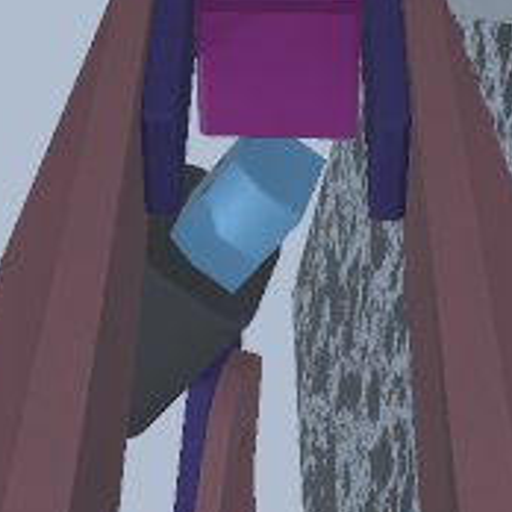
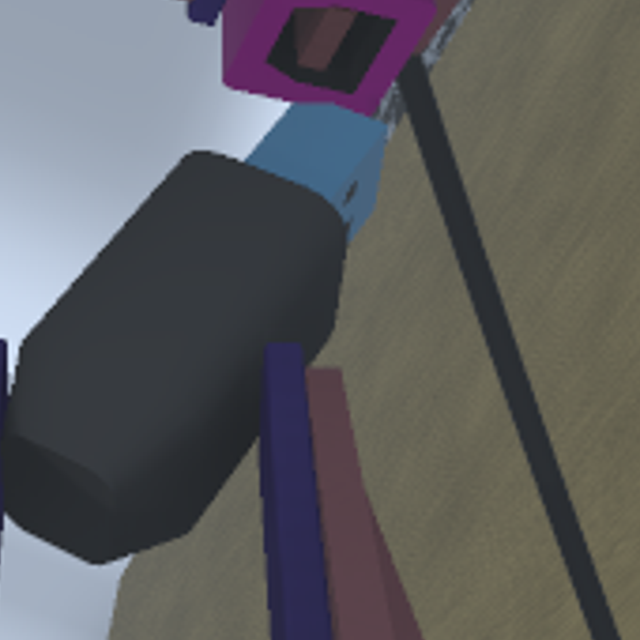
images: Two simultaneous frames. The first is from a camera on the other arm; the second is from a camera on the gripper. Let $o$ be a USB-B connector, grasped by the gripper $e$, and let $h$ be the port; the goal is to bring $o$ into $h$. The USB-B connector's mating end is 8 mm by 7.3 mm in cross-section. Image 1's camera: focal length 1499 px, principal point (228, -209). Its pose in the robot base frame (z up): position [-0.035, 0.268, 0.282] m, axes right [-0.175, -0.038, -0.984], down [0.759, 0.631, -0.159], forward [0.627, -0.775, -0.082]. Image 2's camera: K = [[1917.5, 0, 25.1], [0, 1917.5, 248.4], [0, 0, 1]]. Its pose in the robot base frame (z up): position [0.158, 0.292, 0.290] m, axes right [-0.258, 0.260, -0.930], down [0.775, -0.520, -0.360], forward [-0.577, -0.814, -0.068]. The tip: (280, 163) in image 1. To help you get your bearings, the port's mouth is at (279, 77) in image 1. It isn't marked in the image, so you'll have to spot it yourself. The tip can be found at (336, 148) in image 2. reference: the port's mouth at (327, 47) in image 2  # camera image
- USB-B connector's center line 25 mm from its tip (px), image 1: (144, 314)
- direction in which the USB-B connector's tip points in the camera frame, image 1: [0.49, -0.70, -0.52]
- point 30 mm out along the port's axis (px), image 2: (349, 375)
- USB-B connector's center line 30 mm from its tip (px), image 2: (125, 413)
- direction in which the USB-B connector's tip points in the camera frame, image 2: [0.54, -0.58, 0.61]
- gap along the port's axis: 10.1 mm
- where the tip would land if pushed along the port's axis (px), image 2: (329, 47)
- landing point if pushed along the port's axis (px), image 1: (281, 77)
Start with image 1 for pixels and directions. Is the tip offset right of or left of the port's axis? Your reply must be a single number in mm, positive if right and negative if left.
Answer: 0.2
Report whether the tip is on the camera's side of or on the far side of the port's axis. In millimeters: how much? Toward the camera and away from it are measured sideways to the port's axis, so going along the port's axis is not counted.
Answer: 0.0 mm
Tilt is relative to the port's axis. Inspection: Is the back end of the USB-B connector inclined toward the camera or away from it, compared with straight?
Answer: The back end is inclined 2° away from the camera.
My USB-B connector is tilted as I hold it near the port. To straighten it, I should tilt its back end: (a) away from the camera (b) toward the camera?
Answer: b
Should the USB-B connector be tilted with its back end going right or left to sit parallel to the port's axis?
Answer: right
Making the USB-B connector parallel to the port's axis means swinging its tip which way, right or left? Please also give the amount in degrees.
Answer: left, 30°
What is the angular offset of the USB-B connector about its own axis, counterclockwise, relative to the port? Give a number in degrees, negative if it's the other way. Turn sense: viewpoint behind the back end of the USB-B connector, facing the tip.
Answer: 18
